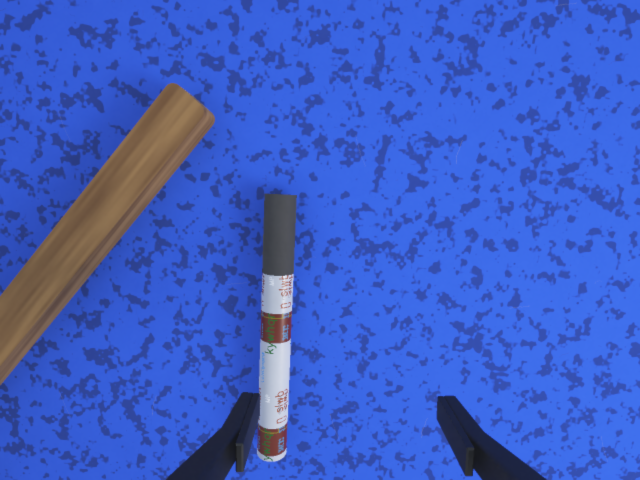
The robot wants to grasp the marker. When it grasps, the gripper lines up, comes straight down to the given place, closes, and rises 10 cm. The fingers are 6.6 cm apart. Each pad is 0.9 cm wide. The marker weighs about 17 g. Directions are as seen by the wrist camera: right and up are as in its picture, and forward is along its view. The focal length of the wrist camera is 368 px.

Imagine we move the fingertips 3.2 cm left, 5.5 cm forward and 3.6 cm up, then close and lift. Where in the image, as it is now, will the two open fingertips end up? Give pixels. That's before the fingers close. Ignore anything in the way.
(216, 289) and (342, 290)

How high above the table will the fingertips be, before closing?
0.7 cm

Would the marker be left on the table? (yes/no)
no
